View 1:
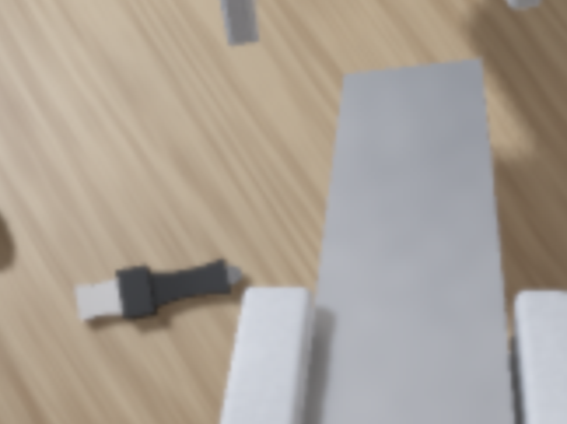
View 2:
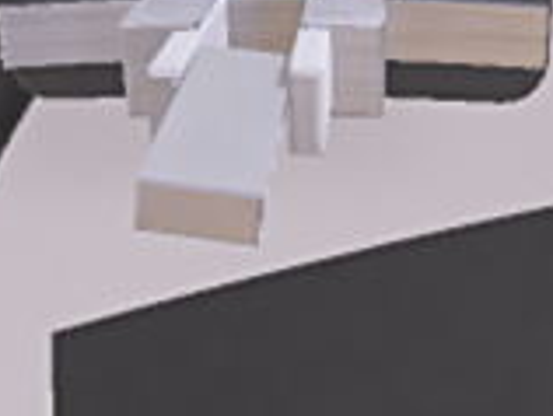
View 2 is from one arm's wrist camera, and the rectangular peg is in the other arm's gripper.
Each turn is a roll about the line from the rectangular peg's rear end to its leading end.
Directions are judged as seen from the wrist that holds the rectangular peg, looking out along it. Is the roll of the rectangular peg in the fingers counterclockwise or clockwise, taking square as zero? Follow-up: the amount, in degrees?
Counterclockwise, 8 deg
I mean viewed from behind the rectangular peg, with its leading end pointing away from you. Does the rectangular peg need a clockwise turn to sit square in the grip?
Yes
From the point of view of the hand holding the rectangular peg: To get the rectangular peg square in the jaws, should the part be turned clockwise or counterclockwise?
Clockwise
